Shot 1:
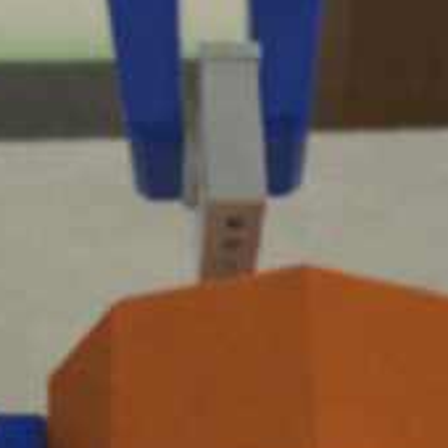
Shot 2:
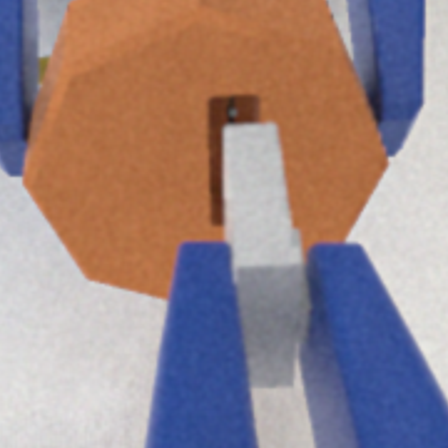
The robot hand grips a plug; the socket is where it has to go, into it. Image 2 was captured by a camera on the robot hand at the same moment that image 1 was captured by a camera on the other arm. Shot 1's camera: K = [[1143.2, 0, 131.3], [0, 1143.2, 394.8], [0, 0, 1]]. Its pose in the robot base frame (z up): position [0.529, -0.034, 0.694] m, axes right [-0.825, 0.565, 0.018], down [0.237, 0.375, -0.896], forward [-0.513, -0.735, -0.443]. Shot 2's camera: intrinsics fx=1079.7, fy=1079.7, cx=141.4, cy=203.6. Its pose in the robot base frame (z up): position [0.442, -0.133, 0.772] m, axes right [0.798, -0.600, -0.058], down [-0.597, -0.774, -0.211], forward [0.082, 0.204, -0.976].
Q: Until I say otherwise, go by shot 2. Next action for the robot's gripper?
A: Tilt the plug's tail end 10.2 deg to the near side, pivoting on its leading end. Shift the plug 1.4 mm left and 2.8 mm to the far side. Then guide it straight in.
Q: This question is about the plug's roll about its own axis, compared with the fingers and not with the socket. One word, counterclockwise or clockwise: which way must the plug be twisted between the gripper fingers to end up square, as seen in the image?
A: clockwise
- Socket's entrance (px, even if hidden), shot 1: (240, 357)
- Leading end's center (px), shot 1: (229, 264)
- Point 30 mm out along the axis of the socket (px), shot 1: (230, 97)
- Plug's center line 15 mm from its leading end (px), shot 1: (223, 150)
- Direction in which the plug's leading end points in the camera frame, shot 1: [0.00, 0.84, -0.54]
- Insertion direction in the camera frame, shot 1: [0.00, 0.93, -0.38]
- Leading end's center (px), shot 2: (249, 184)
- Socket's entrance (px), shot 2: (234, 163)
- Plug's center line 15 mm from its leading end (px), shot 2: (261, 291)
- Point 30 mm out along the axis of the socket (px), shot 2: (258, 340)
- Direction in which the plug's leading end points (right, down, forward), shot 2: [-0.01, -0.72, 0.69]
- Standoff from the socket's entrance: 8.5 mm
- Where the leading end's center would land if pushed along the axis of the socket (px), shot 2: (243, 141)
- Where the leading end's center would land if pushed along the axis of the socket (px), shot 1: (232, 344)
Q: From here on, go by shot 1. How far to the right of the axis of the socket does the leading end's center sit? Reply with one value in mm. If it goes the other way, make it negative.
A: -0.7
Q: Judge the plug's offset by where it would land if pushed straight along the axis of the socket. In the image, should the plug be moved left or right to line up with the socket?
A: Right
